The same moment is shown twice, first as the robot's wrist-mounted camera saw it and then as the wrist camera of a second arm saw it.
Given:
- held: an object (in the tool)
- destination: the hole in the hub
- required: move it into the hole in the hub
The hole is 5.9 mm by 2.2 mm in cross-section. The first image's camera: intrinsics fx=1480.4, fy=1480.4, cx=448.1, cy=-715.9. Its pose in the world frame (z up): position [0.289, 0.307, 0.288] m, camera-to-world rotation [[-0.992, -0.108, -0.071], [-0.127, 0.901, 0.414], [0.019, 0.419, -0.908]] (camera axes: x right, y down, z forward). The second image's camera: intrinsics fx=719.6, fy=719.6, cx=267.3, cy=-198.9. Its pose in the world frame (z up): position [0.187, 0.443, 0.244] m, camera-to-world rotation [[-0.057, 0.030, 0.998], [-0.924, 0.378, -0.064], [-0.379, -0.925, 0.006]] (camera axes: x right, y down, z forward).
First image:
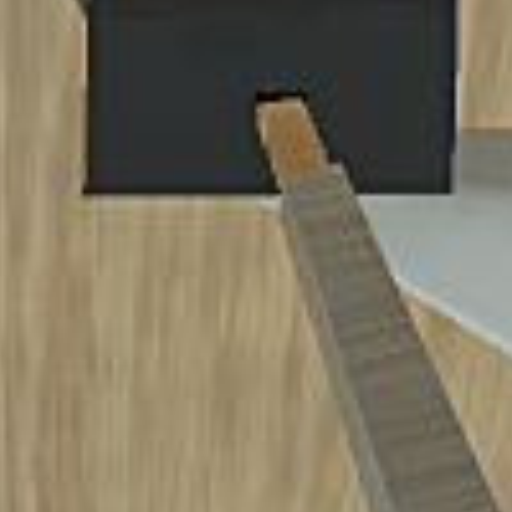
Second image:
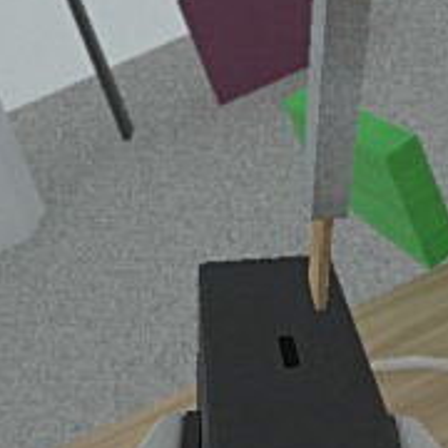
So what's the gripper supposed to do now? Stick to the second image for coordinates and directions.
Swing the object's back end 3° to the left and 15° away from the viewer, pivoting on its leading end. Move the object 3.8 mm to the left and 0.7 mm toward the viewer. Then slide it straight in.
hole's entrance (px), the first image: x=280, y=102
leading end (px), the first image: x=278, y=108
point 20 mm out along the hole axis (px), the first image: x=271, y=220
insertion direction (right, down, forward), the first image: [-0.07, -0.03, 1.00]
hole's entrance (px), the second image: x=288, y=351
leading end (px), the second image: x=317, y=292
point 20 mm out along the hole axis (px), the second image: x=290, y=200
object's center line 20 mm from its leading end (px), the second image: x=327, y=166
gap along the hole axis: 7.4 mm
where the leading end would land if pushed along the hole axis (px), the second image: x=316, y=349
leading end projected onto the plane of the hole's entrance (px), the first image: x=282, y=69
